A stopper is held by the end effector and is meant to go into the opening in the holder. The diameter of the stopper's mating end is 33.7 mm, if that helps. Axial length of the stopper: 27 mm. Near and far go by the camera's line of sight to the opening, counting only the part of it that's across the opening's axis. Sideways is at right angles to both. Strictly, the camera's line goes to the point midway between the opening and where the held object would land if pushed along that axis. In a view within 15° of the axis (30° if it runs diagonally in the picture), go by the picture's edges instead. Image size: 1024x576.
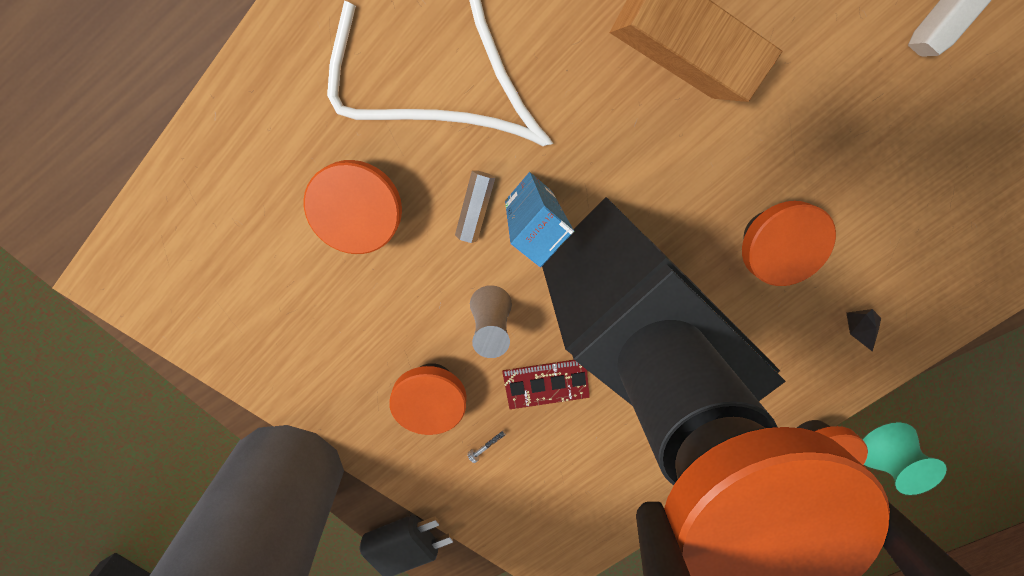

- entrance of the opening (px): [719, 451]
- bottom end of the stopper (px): [723, 458]
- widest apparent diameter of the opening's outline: 116 px
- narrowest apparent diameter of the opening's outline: 80 px
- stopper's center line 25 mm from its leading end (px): [778, 535]
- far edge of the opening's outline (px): [739, 484]
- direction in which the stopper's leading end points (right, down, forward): [-0.05, -0.33, 0.94]
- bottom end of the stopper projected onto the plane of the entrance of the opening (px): [707, 431]
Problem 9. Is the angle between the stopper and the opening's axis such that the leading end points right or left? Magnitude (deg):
left, 3 degrees
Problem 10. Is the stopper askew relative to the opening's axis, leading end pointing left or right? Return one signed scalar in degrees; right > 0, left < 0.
-3
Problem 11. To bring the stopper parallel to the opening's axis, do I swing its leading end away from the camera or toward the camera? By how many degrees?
toward, 4 degrees
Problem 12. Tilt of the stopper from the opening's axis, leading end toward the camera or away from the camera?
away
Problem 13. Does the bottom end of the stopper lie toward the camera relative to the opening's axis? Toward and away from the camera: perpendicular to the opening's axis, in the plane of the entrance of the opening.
yes
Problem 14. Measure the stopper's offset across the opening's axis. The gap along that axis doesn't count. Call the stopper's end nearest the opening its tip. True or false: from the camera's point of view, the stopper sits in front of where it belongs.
True
